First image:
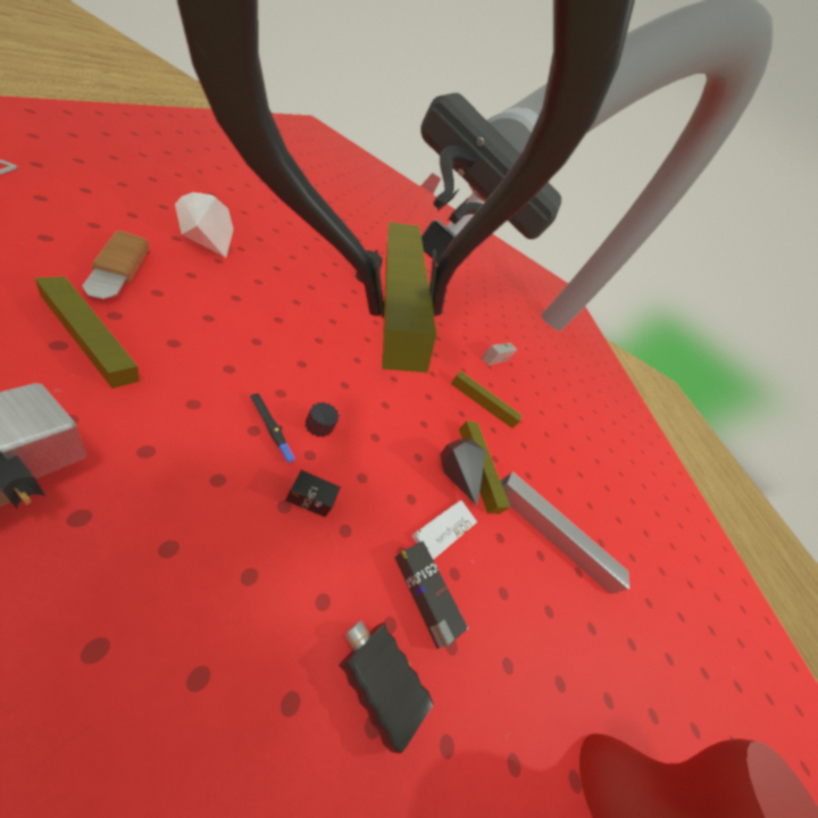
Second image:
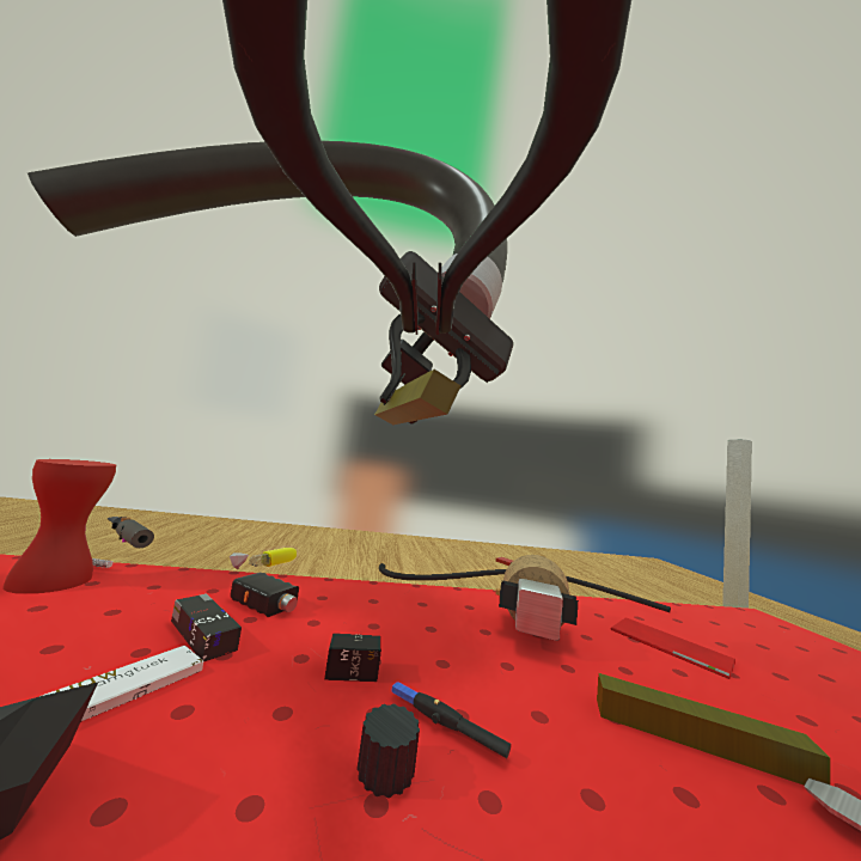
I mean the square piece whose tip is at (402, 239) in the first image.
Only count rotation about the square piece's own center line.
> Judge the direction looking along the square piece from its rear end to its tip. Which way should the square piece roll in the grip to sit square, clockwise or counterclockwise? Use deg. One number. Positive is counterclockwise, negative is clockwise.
+7
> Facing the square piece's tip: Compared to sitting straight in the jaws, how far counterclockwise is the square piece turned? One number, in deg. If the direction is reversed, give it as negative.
+7
